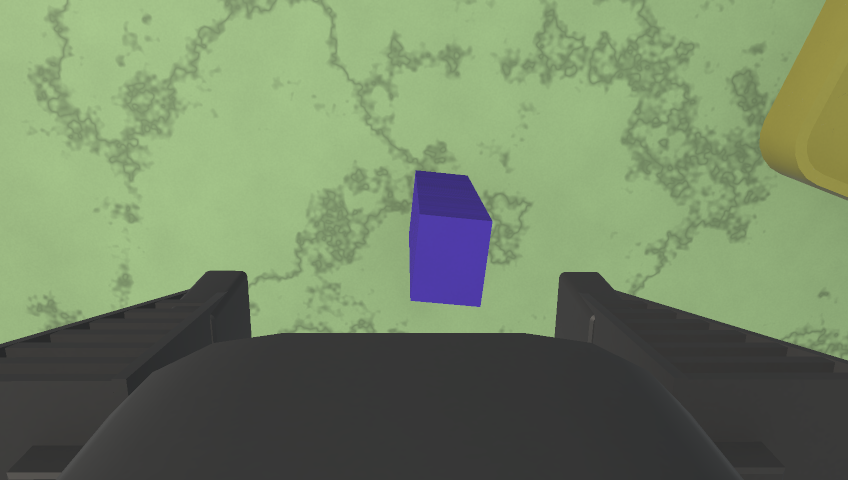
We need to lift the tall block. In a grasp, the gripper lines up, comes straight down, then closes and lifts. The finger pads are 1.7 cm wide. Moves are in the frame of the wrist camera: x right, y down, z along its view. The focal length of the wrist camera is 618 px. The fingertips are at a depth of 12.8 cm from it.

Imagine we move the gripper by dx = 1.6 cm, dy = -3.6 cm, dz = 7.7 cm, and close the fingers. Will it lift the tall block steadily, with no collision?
Yes

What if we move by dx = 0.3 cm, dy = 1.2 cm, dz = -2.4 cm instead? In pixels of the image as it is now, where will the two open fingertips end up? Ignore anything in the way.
[229, 405] and [605, 404]
